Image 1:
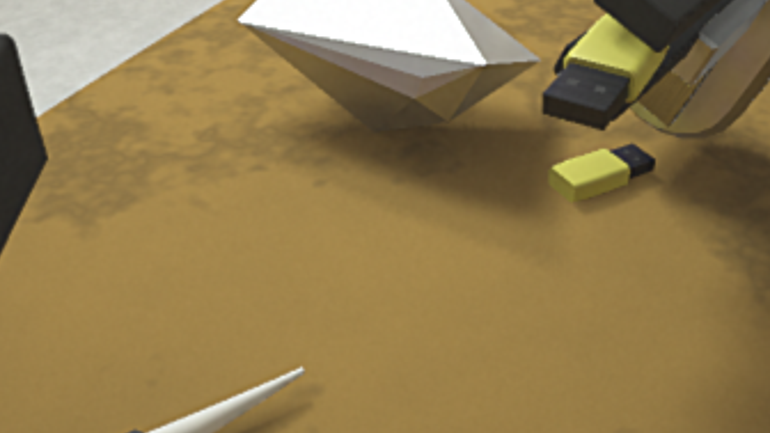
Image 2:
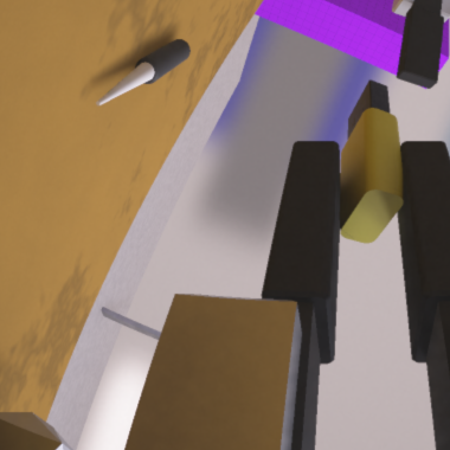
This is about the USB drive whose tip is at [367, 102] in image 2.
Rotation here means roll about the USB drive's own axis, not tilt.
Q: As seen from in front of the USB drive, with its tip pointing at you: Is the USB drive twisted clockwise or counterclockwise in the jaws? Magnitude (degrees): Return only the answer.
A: 24 degrees counterclockwise
